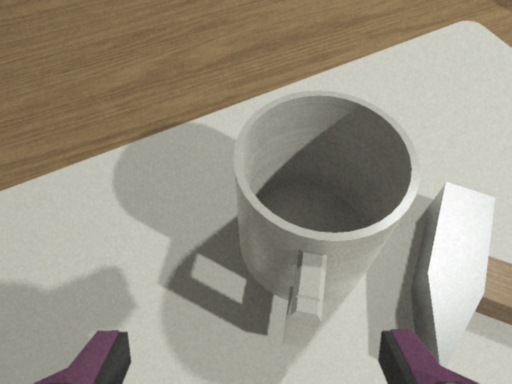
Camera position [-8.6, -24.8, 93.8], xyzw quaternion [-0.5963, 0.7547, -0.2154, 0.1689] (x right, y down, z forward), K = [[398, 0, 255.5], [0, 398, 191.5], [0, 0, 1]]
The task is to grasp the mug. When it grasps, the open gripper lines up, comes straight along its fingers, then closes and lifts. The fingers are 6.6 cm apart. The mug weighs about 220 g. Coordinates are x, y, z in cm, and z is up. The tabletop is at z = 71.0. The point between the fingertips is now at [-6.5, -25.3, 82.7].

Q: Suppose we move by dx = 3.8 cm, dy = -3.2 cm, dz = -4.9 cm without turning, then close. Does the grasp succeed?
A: Yes

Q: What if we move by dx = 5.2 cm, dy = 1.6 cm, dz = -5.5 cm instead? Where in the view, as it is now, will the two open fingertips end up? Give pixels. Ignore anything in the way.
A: [119, 258] and [267, 258]

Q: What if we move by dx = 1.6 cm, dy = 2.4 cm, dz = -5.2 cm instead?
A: [99, 345] and [269, 344]

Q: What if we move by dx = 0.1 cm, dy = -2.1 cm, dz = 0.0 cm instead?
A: [207, 324] and [449, 323]

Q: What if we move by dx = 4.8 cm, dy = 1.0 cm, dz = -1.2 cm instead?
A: [101, 217] and [290, 217]

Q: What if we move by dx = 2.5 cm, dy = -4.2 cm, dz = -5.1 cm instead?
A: [259, 285] and [416, 284]

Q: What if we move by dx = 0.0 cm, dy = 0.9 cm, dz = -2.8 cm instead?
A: [125, 370] and [329, 369]

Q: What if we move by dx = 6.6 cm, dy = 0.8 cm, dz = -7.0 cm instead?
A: [142, 241] and [274, 240]
